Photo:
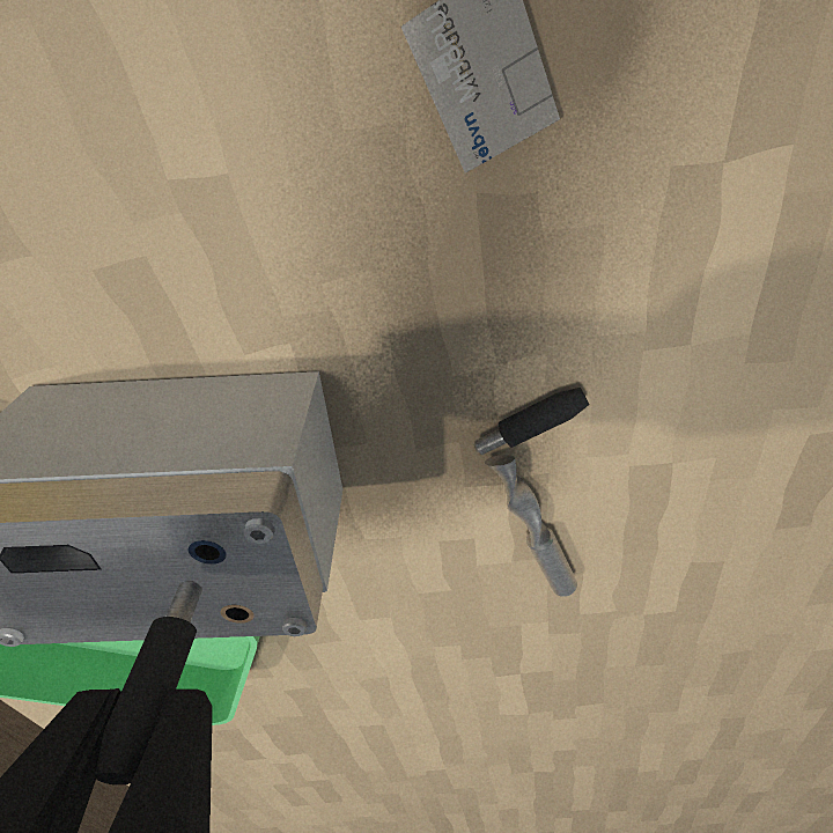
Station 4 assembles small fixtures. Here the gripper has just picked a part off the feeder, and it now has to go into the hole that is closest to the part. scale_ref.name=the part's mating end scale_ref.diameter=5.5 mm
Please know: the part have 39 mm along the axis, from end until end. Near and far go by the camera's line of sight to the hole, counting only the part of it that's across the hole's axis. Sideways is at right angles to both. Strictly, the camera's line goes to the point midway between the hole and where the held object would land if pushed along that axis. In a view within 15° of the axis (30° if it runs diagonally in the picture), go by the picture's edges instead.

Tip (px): (191, 585)
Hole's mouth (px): (207, 552)
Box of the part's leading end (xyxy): [183, 580, 199, 590]
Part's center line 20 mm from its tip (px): (157, 669)
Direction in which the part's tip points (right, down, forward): [-0.01, -0.60, 0.80]
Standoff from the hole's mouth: 4.7 mm
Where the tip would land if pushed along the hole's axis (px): (198, 568)
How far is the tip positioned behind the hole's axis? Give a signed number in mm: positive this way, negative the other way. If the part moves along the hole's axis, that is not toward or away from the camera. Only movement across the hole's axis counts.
7.3
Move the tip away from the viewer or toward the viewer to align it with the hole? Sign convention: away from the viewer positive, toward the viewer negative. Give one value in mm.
-7.3
